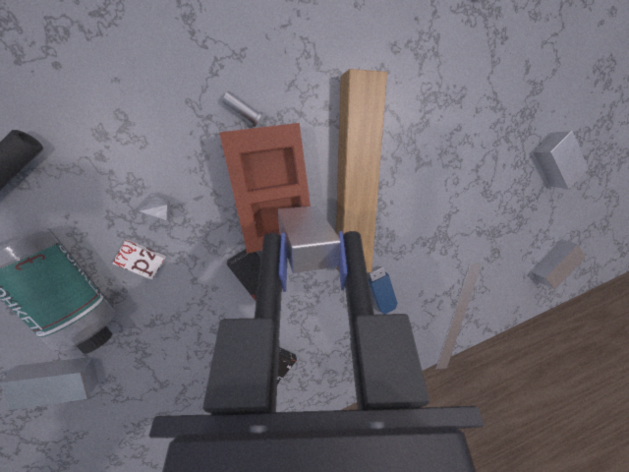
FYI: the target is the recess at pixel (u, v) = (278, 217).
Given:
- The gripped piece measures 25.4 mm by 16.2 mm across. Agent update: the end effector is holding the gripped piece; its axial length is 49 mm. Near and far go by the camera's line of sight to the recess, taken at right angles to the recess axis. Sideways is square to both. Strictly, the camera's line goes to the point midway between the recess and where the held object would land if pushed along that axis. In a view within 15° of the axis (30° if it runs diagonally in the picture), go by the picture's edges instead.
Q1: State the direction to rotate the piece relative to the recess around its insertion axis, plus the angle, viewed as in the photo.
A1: counterclockwise, 6°
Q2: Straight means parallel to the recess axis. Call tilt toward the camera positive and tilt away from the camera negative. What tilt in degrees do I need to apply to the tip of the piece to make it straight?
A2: -10°
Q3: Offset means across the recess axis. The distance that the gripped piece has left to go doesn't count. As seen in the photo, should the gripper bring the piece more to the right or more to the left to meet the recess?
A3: It should bring it more to the left.
